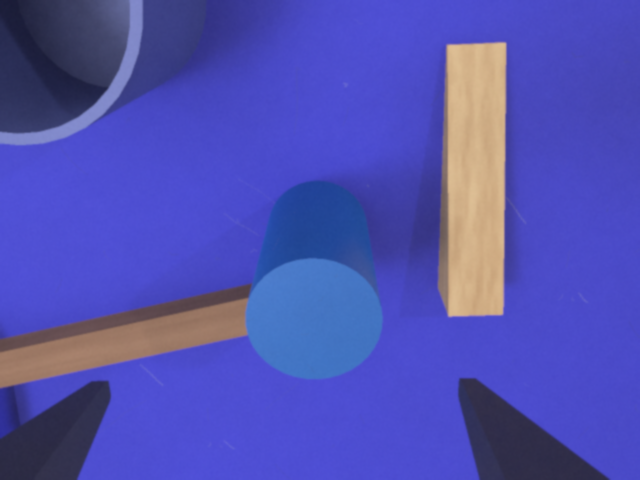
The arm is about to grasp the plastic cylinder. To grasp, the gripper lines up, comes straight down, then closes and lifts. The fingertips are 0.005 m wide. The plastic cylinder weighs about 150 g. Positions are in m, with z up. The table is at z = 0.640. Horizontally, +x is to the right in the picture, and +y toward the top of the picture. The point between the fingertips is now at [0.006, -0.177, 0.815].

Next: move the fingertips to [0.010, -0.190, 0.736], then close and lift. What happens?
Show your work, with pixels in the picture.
Open fingertips: [204, 279] and [420, 276]
Their height above the table: 0.096 m
Way in: clear.
Between the pads: nothing. They close 0.005 m short of it.
Answer: The fingers miss it, and close on air.

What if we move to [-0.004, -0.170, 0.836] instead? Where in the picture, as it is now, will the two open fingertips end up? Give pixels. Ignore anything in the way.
[7, 425] and [428, 422]

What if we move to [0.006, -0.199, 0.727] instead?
[199, 291] and [403, 289]

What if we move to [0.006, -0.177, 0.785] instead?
[149, 317] and [435, 314]

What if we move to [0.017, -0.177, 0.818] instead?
[156, 397] and [513, 394]
